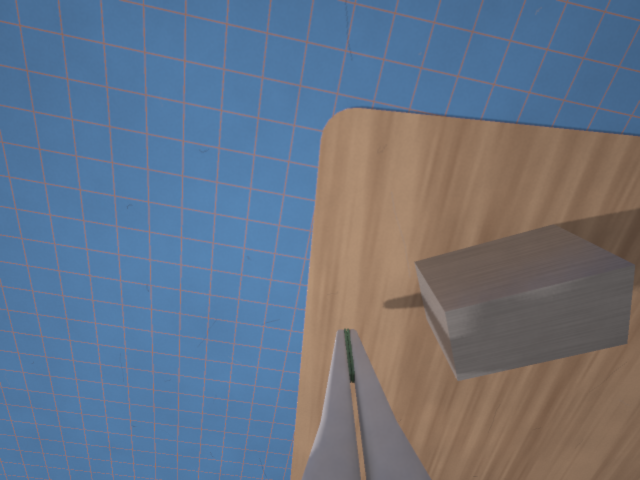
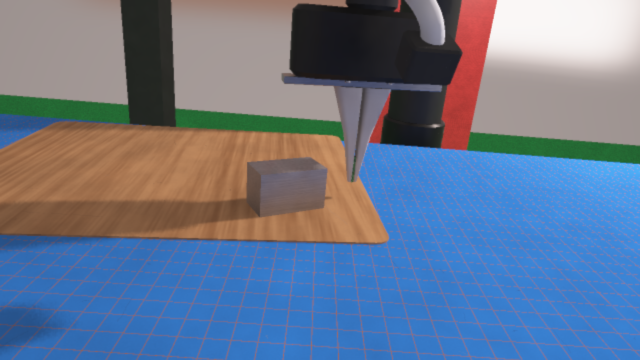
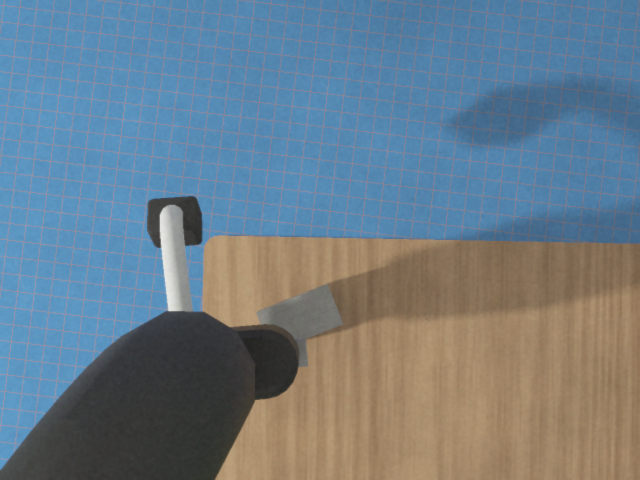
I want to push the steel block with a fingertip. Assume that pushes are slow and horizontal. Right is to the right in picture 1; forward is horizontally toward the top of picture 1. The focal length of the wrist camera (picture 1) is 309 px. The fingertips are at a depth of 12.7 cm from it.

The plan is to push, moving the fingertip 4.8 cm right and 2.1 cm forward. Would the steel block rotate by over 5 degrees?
Yes.

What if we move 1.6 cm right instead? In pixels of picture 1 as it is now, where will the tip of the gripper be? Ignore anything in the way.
[386, 332]
